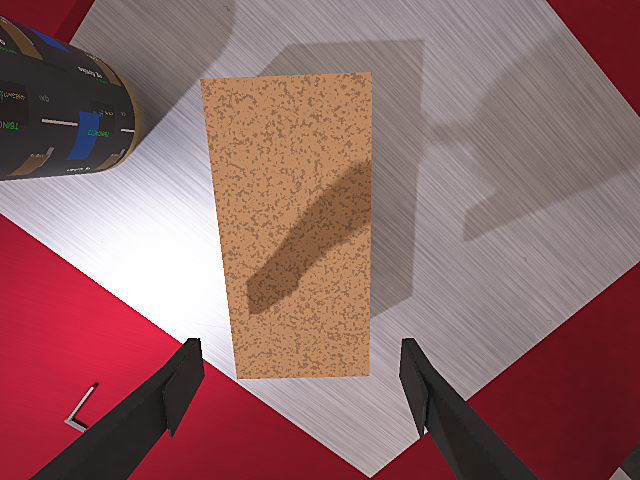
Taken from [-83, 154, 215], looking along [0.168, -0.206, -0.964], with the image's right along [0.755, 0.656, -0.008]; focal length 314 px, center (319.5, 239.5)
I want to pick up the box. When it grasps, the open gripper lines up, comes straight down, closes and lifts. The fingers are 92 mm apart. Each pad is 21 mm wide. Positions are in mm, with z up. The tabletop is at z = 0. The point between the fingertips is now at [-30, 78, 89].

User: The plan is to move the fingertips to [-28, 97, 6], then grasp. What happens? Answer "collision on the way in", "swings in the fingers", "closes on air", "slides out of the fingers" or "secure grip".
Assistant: collision on the way in
